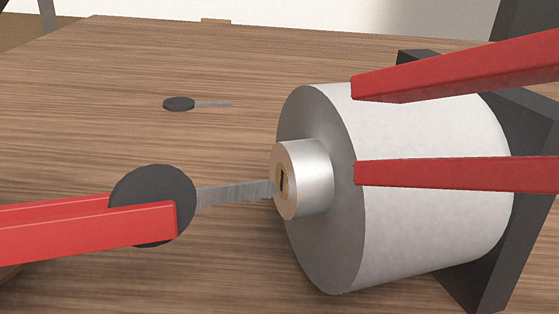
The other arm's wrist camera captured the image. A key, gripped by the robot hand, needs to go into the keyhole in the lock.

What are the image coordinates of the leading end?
(275,189)

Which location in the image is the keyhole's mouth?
(281,181)

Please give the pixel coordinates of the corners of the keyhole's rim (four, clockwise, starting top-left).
(281,168), (284,172), (282,193), (279,189)

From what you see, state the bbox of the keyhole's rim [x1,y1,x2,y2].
[279, 168, 284, 193]

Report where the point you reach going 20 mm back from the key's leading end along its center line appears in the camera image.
(227,196)

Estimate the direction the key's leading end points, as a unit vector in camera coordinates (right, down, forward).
[0.82, -0.07, 0.57]

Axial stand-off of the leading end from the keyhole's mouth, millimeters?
2 mm

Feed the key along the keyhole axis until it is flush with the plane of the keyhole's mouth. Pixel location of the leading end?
(281,188)

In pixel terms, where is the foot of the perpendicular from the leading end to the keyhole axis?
(276,181)

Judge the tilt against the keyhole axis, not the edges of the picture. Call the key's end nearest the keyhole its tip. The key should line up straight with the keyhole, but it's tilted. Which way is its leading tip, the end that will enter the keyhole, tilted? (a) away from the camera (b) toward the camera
a

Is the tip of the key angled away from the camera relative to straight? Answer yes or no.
yes

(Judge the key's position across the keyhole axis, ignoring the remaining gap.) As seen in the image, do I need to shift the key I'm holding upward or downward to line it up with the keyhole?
upward

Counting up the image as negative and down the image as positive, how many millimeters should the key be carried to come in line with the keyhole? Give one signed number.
-3 mm
